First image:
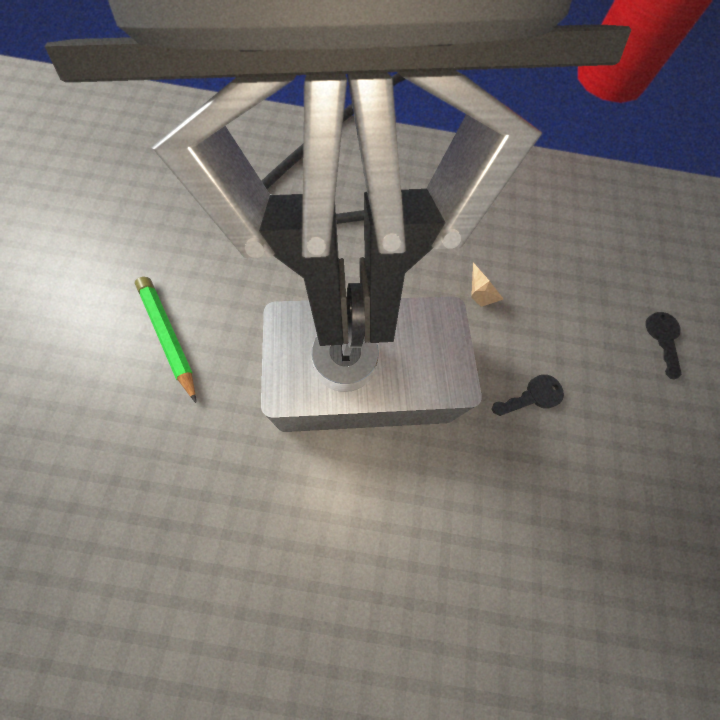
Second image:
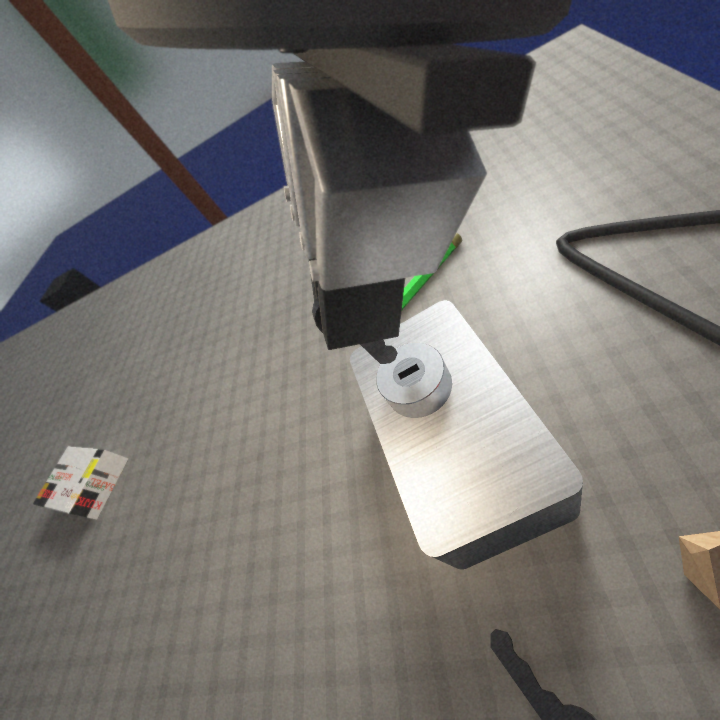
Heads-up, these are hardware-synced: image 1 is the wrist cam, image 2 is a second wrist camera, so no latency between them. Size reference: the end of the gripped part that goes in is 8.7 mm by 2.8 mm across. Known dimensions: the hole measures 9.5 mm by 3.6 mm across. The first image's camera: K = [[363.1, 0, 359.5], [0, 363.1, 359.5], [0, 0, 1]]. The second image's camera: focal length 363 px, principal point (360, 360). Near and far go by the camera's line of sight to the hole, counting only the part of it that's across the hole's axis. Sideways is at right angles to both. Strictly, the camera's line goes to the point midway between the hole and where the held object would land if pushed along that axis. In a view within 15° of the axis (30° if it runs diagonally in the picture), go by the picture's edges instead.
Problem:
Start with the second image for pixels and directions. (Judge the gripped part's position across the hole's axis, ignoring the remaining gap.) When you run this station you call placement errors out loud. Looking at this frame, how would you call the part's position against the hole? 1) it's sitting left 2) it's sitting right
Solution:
1
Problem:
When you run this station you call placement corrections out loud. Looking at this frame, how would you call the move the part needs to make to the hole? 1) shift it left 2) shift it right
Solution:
2
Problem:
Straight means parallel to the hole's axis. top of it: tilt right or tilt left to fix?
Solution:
right
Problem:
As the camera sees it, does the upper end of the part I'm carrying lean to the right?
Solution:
No
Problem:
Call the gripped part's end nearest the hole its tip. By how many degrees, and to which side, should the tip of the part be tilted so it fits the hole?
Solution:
5.7° to the left
